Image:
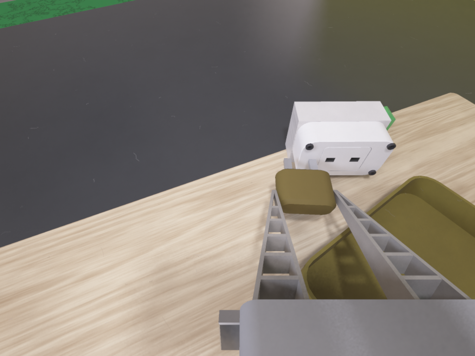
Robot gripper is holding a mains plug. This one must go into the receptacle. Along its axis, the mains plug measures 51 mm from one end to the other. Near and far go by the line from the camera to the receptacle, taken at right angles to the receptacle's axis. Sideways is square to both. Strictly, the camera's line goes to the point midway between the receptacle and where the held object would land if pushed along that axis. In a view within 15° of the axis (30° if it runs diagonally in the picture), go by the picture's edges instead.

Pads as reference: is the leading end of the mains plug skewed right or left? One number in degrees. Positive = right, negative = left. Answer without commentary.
+3

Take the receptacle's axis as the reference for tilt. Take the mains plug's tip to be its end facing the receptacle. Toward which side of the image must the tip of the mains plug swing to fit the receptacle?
Left

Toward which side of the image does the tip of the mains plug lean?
Right

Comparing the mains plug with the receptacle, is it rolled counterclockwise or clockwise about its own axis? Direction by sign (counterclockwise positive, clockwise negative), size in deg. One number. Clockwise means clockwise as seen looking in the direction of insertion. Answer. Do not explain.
0

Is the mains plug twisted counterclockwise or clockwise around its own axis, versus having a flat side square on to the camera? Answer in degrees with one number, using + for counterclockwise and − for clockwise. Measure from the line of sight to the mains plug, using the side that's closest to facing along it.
-17

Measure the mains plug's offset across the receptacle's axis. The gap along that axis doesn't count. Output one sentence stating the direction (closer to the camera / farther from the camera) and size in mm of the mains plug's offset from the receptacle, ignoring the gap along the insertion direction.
The mains plug is 17.3 mm closer to the camera.
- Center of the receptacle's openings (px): (342, 159)
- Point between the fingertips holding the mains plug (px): (304, 192)
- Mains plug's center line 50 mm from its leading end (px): (306, 208)
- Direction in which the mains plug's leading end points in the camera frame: [0.05, -0.80, 0.60]
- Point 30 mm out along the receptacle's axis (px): (351, 187)
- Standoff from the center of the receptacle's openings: 0.8 mm
